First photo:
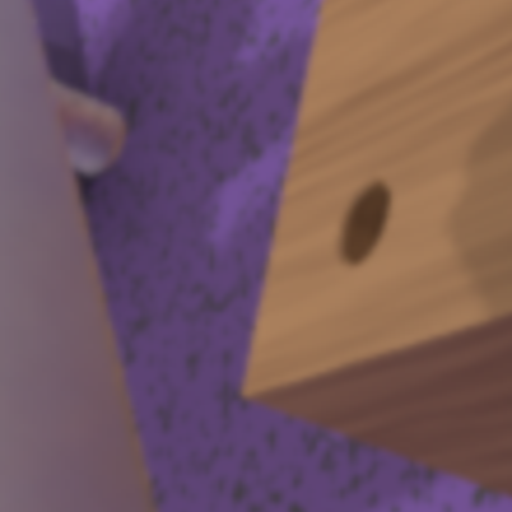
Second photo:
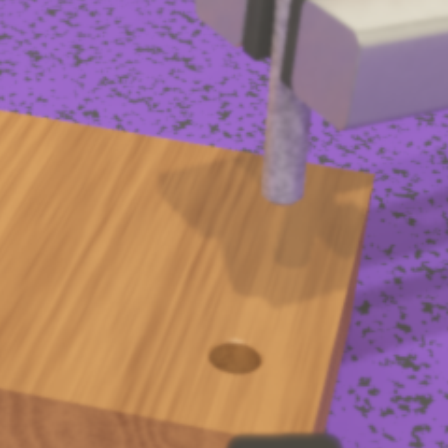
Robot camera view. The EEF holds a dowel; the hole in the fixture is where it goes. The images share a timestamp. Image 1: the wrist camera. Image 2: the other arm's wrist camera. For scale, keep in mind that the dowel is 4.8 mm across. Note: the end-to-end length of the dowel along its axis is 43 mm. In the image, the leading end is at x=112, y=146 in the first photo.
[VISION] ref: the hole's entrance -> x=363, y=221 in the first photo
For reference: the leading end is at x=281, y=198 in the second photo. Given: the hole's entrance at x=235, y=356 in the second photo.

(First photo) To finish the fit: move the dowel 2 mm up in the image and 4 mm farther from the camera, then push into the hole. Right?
No. Tilt the dowel's back end 2° down in the image, pivoting on its leading end. Then make that move, and slide it straight in.
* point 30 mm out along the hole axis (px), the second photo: x=259, y=132
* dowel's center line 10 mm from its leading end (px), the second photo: x=288, y=116
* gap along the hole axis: 21 mm
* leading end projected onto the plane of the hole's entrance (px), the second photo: x=263, y=347
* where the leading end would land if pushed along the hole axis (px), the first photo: x=377, y=250

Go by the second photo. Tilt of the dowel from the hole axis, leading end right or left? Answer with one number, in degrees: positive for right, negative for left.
2

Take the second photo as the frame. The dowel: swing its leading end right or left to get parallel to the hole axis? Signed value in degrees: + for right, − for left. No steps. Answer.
-2
